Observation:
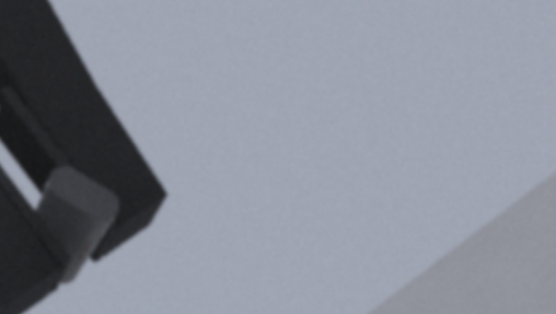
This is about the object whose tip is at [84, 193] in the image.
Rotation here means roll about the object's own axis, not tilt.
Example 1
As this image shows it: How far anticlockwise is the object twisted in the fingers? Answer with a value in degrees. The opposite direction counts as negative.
23
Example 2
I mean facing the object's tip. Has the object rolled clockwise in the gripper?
No
